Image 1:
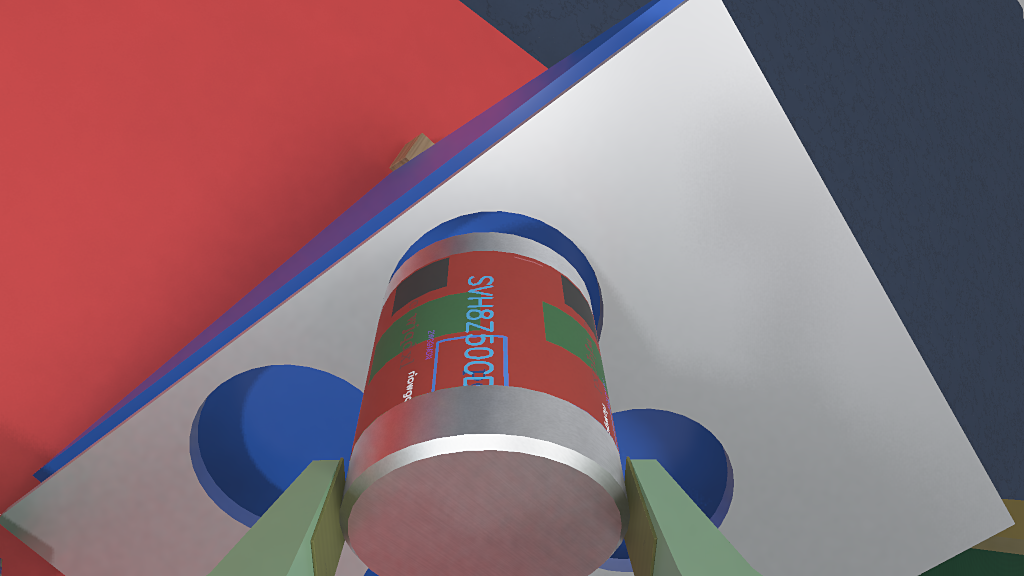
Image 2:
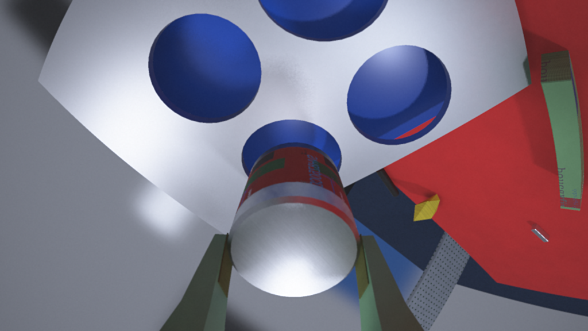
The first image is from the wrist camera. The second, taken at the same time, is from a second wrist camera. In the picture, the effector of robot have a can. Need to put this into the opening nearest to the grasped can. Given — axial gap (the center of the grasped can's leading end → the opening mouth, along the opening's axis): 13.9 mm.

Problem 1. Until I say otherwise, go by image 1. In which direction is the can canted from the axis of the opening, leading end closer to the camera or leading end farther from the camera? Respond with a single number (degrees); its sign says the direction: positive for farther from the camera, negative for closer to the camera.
-18.0
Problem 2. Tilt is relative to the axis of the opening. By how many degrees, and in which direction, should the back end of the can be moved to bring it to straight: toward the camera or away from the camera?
18.0°, toward the camera
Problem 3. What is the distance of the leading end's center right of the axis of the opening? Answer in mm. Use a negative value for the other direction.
-2.0
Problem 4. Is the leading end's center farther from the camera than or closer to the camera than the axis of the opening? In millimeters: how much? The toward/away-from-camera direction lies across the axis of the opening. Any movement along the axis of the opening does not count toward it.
Closer, 6.9 mm
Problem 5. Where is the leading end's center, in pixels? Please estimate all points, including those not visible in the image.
(487, 315)
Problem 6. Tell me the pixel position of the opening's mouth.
(494, 318)
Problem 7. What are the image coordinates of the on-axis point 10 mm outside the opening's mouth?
(494, 331)
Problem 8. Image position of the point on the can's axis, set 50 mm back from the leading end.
(486, 457)
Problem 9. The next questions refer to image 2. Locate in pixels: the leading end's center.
(294, 184)
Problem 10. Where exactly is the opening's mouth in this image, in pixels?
(291, 162)
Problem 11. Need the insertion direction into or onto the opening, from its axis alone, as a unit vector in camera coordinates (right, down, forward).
[0.02, -0.65, 0.76]
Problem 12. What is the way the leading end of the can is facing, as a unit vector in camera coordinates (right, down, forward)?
[0.02, -0.39, 0.92]
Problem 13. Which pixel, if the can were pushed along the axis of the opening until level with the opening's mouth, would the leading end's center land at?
(294, 170)
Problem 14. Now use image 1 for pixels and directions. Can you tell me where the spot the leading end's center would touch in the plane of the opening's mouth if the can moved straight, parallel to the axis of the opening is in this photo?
(487, 297)
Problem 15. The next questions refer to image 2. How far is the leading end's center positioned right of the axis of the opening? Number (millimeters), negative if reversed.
2.2
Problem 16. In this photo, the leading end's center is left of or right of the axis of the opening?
Right
